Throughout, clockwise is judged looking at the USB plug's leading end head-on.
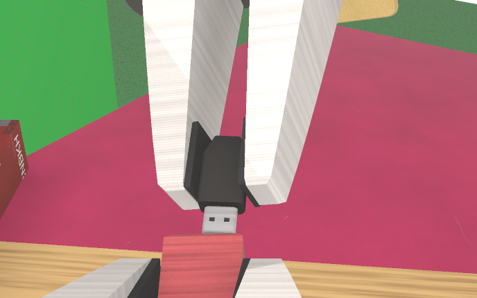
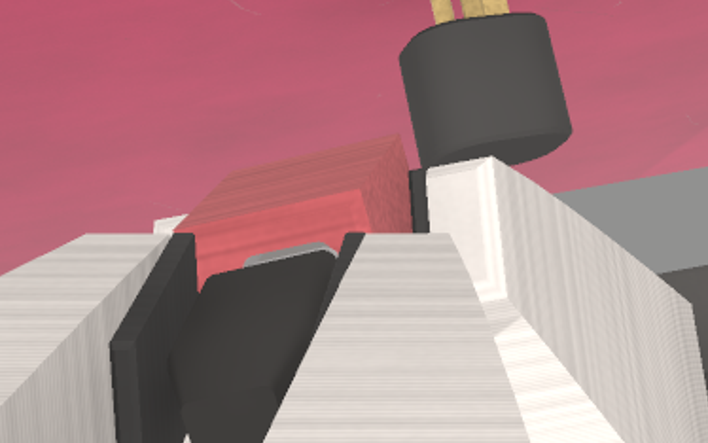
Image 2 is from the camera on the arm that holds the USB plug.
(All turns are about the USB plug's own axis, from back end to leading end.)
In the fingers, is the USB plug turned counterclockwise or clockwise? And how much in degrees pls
14° clockwise
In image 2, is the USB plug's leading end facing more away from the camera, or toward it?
away
